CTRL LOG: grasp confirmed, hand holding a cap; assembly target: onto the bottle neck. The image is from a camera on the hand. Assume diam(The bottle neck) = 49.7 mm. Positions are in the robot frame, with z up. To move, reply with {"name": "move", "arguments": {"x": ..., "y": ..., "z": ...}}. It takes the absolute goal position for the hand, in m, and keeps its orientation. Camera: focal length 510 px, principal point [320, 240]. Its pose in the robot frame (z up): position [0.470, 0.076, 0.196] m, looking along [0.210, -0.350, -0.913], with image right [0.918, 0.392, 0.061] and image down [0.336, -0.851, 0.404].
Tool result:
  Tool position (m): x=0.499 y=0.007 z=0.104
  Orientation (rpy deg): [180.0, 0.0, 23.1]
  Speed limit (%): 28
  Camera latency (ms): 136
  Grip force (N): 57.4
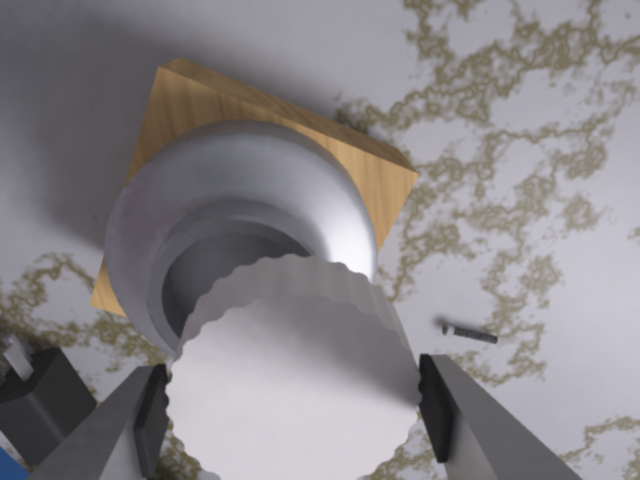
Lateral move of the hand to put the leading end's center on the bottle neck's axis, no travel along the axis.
{"name": "move", "arguments": {"x": 0.483, "y": 0.007, "z": 0.104}}
